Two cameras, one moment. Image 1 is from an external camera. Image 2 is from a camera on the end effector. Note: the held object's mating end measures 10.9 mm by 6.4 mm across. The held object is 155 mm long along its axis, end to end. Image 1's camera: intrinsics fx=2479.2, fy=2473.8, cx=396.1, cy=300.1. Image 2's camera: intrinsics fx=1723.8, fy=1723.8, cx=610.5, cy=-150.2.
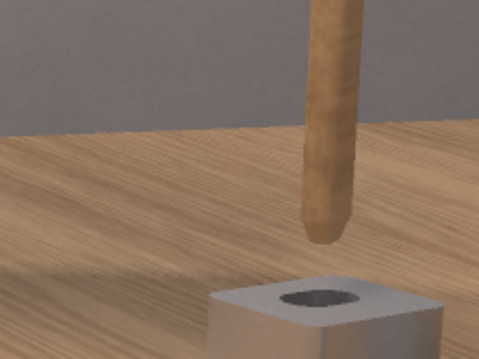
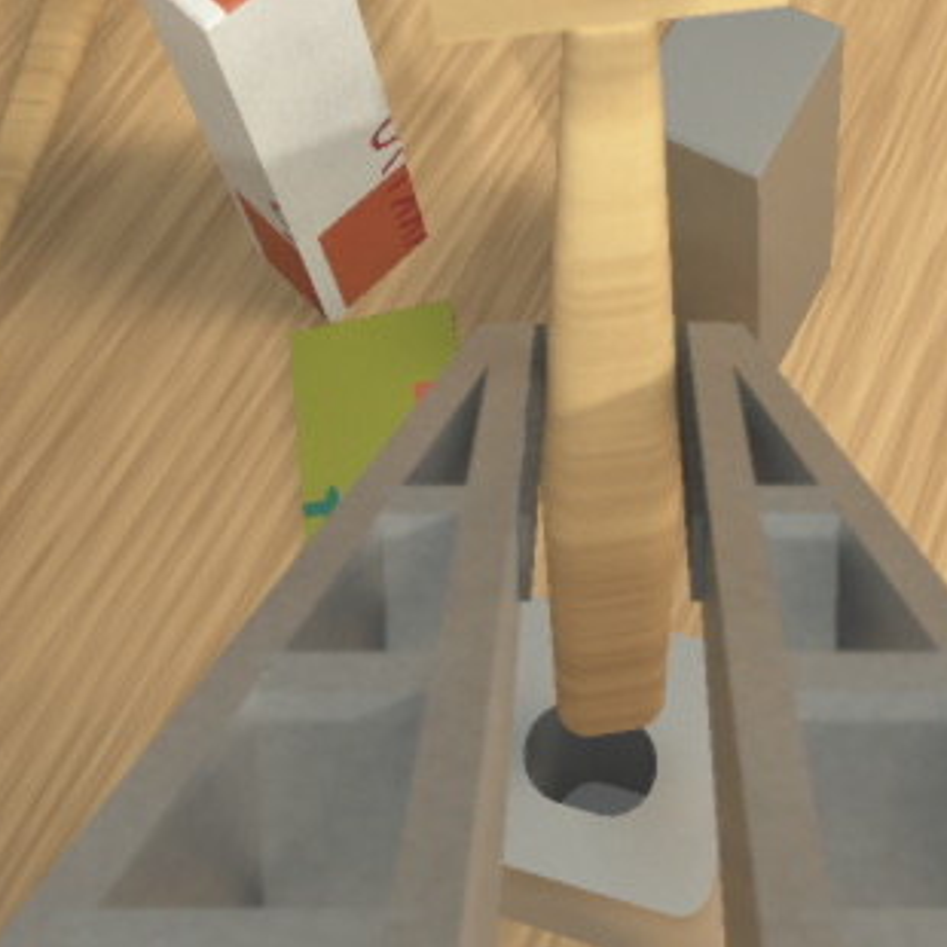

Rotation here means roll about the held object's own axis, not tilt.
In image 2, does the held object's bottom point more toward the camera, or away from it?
Away

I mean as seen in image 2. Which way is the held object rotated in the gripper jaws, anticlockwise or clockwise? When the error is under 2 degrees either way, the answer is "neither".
Anticlockwise

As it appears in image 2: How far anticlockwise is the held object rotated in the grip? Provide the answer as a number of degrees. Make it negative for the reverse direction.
8.1

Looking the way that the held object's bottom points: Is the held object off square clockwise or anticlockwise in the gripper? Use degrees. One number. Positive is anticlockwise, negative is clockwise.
8.1
